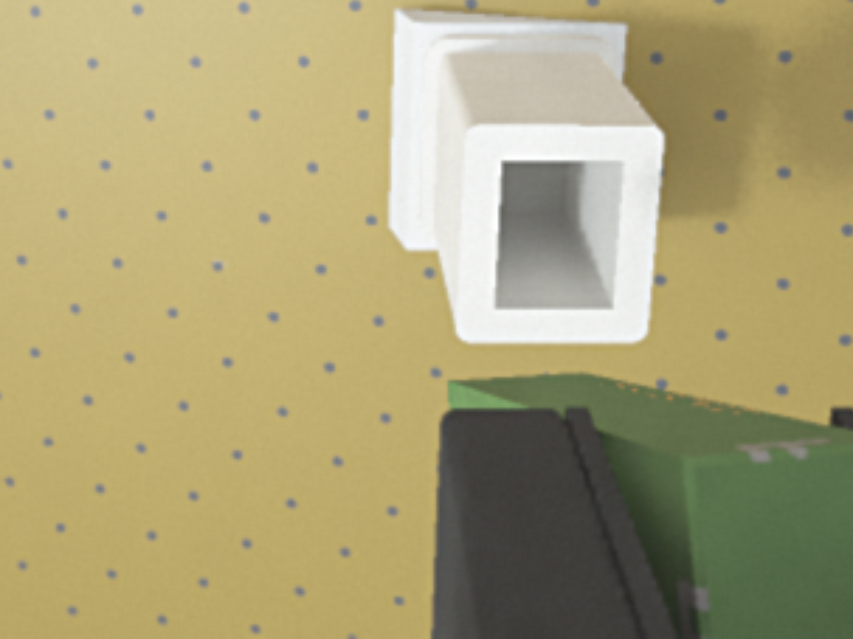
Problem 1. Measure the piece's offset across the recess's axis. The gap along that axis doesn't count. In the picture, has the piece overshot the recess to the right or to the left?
It has overshot to the left.
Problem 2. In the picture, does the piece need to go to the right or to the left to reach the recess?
It needs to go to the right.
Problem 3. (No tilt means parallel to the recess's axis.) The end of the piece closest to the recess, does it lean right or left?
It leans left.
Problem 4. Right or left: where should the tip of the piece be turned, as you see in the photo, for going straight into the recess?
right
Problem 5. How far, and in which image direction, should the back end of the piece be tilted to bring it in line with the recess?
18.7° to the left
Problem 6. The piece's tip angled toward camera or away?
away
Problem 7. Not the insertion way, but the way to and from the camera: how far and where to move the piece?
2.0 mm closer to the camera
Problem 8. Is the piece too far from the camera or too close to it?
Too far from the camera, by 2.0 mm.
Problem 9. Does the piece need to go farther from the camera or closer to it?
Closer to the camera, by 2.0 mm.
